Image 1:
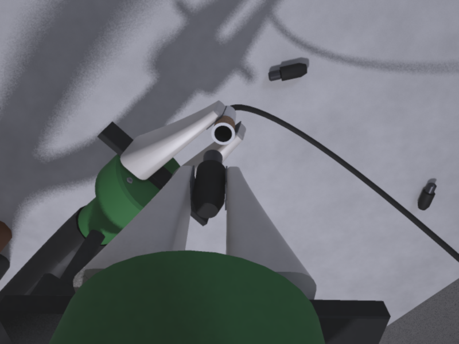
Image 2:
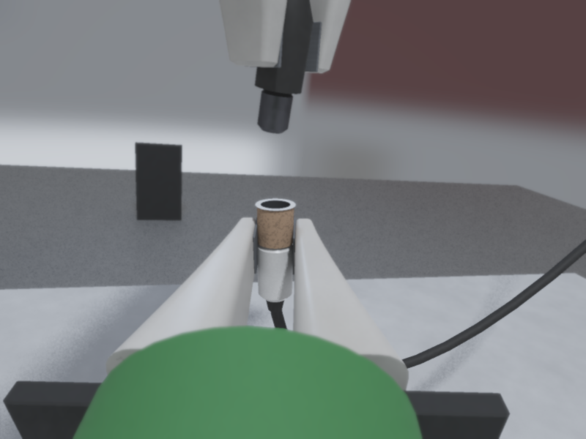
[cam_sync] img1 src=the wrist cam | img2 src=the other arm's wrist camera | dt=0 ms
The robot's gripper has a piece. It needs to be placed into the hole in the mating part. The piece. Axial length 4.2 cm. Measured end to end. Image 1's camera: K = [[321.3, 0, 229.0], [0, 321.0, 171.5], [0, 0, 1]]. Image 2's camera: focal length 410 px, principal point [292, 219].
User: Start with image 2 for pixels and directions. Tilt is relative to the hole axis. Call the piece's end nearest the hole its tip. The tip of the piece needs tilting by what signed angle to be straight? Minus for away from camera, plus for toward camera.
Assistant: +6.5°
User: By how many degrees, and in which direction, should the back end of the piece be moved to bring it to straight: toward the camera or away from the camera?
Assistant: 6.5°, away from the camera
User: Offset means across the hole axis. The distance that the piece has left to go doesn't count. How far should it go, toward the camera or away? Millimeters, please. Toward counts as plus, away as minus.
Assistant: -4 mm
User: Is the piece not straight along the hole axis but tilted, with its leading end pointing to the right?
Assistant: No
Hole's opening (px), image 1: [223, 133]
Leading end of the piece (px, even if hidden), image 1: [213, 155]
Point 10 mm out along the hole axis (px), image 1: [221, 140]
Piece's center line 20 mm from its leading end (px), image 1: [210, 179]
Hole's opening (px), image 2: [275, 204]
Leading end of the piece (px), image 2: [272, 130]
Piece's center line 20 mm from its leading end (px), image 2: [280, 69]
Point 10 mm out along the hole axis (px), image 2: [275, 178]
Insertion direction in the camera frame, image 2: [-0.02, 0.95, 0.33]
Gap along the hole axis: 28 mm
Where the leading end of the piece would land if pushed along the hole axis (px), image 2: [271, 207]
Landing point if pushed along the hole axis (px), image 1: [217, 136]
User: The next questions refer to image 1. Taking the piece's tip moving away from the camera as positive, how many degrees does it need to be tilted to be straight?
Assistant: 9.8°
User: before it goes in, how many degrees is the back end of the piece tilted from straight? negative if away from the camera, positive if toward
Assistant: -9.8°
